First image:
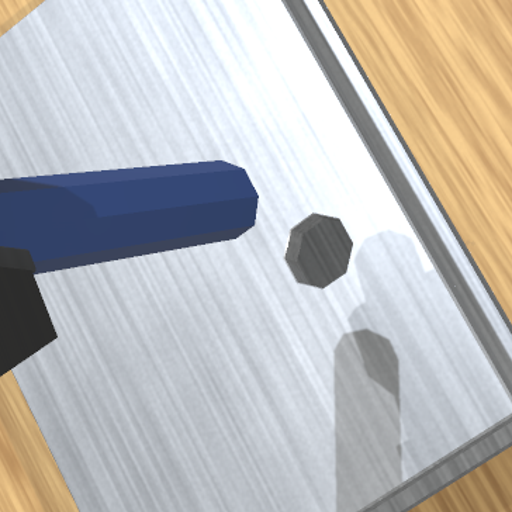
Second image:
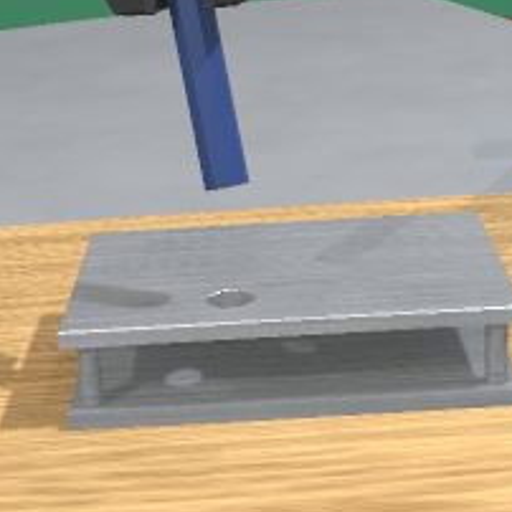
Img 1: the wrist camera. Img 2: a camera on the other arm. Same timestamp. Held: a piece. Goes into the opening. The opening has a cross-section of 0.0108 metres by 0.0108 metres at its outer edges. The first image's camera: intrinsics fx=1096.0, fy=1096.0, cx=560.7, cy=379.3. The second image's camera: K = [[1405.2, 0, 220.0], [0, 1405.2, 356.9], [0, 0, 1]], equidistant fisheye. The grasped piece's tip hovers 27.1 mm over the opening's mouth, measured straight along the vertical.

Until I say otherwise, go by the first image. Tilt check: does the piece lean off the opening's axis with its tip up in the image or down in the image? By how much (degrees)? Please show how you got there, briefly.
Tip at (228, 199)
30 mm back along its center line: (29, 226)
If it were straight, that would be at (65, 141)
The difference has a component of 92.9 px down in the image
At about 9.58 px/mm, that's 92.9 / 9.58 = 9.7 mm
Its rear end leans asin(9.7 / 30) = 19° that way, so its tip points up in the image
Answer: 19° up

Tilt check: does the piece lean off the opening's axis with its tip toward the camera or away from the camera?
toward

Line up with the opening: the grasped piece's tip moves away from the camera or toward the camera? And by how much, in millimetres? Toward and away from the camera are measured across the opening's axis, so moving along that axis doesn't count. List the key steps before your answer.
The first image: tip at (228, 199), opening at (318, 250)
The second image: tip at (227, 186), opening at (230, 298)
Let g be the gap along the axis, d the offset away from the first image's camera, and s the offset downward in the first image
s ≈ -2.7 mm
In the first image it looks 12.6 mm out along the axis: 0.49 g + 0.87 d + 0.01 s = 12.6
In the second image it looks 24.6 mm out along the axis: 0.94 g + 0.21 d + 0.27 s = 24.6
Solving: g = 27.1 mm, d = -0.8 mm
Answer: 0.8 mm away
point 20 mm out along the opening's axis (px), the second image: (224, 214)
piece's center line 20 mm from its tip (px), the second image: (209, 97)
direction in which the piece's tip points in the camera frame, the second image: [0.19, 0.98, 0.07]
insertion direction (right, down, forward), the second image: [0.07, 0.92, 0.38]
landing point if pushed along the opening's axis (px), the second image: (235, 302)
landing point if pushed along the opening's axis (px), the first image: (327, 235)
